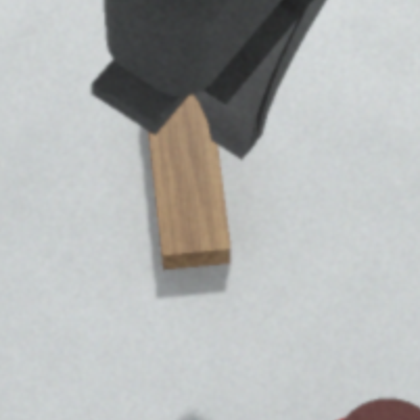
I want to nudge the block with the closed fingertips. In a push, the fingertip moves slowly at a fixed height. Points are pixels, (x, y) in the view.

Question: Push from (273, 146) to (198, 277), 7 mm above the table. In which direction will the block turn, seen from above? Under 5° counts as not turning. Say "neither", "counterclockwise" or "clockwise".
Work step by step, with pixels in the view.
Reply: In the view, it goes mostly down.
The center of mass is at (187, 177).
The push's line passes right of the center of mass.
Pushing down, right of the center of mass, turns it clockwise.
Answer: clockwise
